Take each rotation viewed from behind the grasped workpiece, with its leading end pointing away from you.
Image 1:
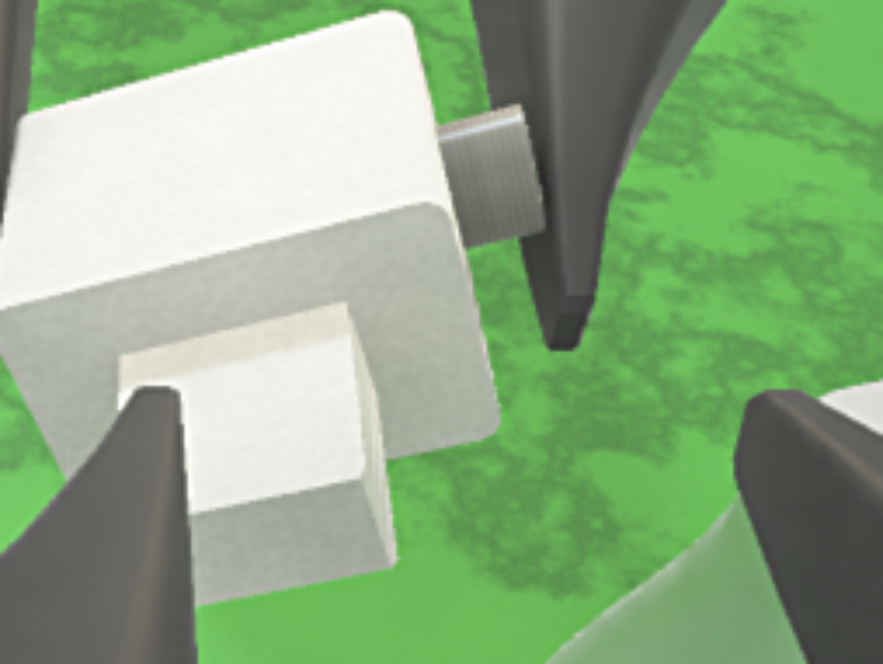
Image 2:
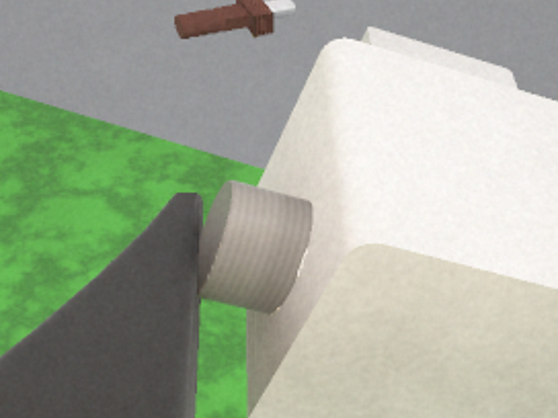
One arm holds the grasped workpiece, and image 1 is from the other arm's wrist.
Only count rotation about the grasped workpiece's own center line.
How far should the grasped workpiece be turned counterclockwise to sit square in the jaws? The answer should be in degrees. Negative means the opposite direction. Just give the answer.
19
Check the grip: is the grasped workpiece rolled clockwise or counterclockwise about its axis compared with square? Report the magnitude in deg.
Clockwise, 19°
